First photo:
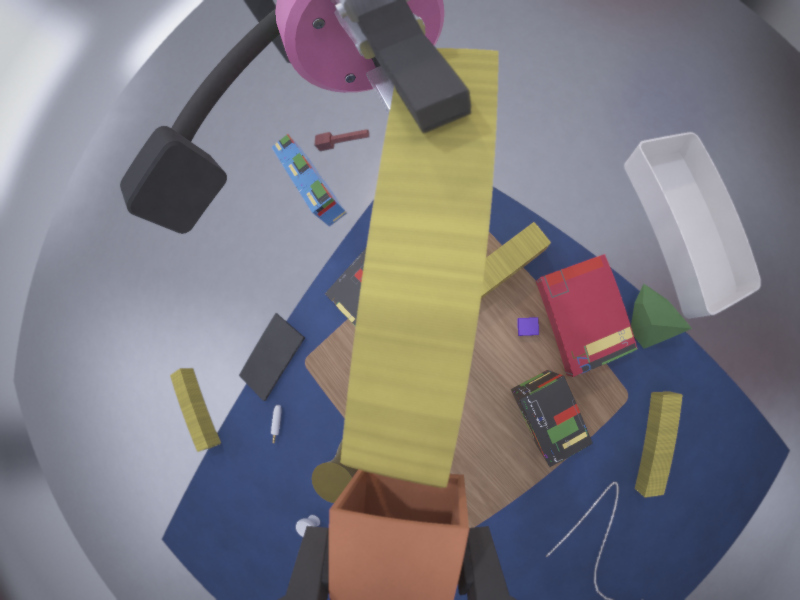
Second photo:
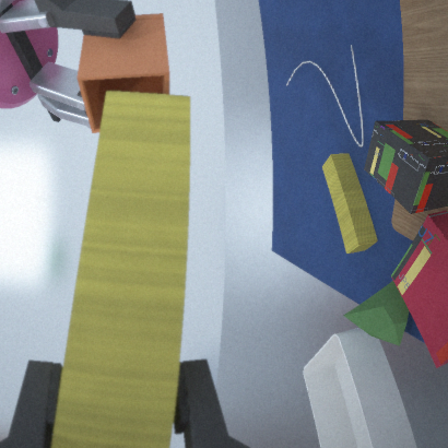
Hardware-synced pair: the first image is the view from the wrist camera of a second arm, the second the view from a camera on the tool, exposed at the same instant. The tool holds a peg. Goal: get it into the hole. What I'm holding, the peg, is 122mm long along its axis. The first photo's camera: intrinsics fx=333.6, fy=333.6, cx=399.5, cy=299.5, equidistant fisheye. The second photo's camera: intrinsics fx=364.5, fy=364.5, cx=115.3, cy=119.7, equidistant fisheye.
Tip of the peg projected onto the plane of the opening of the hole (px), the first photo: [400, 479]
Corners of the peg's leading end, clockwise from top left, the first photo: [373, 433], [449, 448], [441, 487], [345, 465]
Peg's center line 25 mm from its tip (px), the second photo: [142, 176]
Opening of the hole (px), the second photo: [127, 105]

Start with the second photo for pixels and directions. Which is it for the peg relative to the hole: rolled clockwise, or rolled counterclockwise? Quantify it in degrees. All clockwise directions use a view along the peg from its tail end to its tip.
4° clockwise

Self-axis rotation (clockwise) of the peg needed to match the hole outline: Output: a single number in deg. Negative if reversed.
-4
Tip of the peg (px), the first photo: [402, 457]

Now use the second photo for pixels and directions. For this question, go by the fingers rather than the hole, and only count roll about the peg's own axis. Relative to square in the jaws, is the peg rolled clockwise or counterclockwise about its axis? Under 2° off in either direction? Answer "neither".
Counterclockwise
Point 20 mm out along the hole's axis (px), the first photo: [412, 426]

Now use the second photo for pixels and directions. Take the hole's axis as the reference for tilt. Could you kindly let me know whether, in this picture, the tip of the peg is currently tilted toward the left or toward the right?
The tip is tilted toward the right.

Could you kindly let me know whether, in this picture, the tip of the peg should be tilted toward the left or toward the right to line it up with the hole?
The tip should be tilted toward the left.
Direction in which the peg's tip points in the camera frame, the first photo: [-0.14, 0.99, 0.01]
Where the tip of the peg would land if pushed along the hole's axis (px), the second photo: [147, 100]

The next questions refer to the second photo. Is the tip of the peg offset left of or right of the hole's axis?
Right

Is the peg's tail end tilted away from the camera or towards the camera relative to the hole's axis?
Away

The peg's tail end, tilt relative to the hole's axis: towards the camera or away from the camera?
Away

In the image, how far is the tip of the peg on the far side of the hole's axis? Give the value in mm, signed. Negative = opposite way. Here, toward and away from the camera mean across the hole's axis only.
-3

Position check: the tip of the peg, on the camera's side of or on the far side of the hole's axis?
Camera's side
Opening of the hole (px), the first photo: [406, 492]
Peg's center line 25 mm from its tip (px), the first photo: [415, 378]
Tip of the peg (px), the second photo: [147, 115]
